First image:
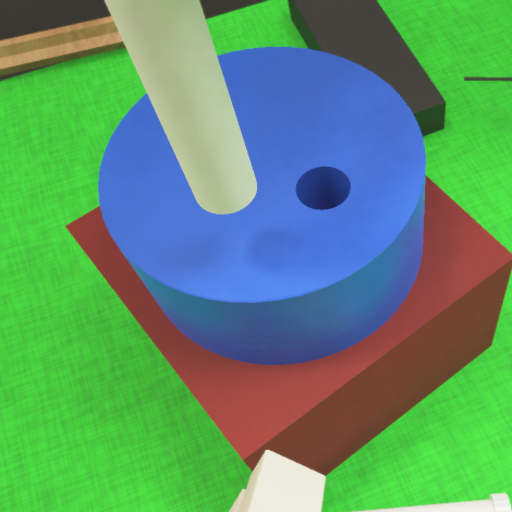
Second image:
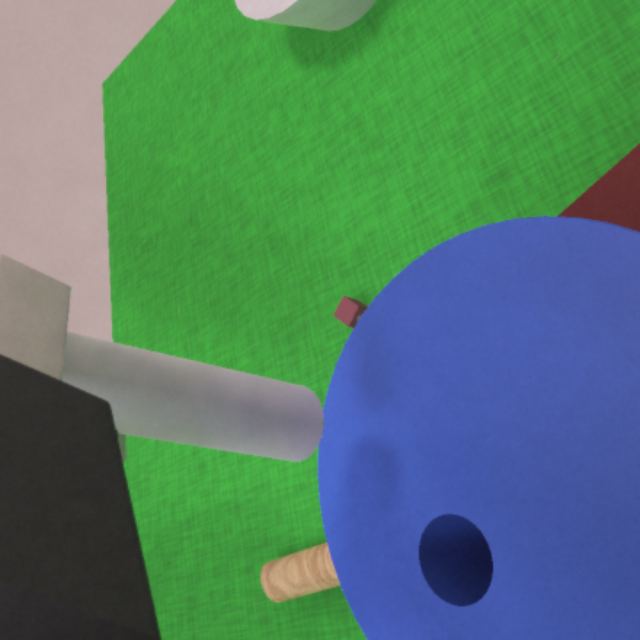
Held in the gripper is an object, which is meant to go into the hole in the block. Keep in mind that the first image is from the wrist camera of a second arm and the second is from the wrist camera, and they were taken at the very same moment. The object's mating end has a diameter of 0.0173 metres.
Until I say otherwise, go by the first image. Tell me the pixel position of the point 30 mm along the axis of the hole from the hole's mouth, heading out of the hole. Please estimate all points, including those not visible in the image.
[310, 116]
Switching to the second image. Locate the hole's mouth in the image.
[454, 559]
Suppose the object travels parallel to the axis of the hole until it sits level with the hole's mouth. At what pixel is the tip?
[375, 438]
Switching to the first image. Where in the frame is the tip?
[226, 191]
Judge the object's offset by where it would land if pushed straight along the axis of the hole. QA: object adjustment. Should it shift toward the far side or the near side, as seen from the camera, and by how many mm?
Far side, 16.9 mm
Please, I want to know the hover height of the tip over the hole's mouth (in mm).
26.8 mm
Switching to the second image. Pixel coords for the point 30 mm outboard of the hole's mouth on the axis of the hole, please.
[360, 551]
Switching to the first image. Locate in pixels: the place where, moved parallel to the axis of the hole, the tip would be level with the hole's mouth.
[249, 248]
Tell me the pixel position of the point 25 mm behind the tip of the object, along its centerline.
[199, 121]
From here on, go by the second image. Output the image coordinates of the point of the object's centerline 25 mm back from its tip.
[217, 407]
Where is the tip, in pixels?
[299, 423]
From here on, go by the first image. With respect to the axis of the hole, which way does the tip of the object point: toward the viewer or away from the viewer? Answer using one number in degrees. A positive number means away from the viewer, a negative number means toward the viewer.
0
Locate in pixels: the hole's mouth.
[323, 187]
